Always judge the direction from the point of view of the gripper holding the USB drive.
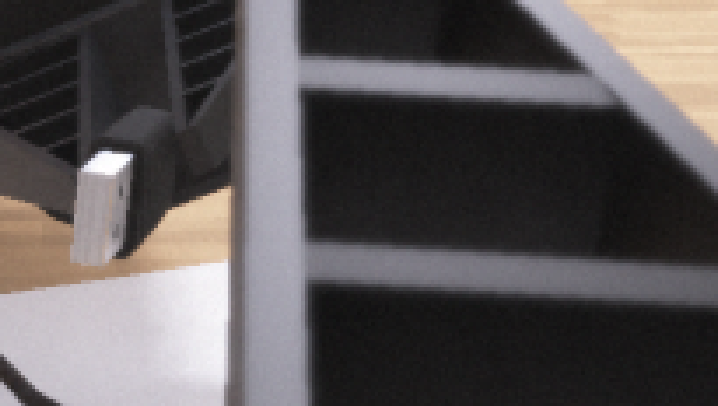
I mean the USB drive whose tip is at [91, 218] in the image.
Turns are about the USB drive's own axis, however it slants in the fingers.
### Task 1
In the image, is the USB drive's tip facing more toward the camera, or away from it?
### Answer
Toward

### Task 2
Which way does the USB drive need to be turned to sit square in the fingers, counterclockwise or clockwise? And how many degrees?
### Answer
Clockwise, 29.6°
